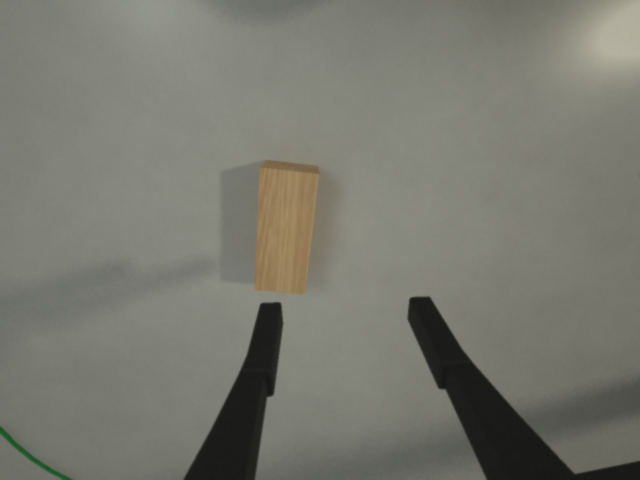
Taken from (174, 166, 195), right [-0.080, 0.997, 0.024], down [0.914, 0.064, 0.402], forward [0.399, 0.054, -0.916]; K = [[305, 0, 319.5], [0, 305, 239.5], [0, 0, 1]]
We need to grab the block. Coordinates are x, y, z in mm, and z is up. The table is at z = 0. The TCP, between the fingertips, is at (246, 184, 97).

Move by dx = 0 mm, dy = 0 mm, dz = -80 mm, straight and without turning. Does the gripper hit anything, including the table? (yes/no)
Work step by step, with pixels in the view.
Path of the gripper's tip: (345, 310) to (332, 232)
Height above the table: 97 mm to 17 mm
After 73 mm, a finger hits the block at (290, 231).
Answer: yes

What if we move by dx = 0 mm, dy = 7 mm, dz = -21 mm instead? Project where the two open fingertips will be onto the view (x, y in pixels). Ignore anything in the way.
(301, 285) and (409, 281)

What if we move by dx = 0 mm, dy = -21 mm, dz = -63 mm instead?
(255, 243) and (340, 240)
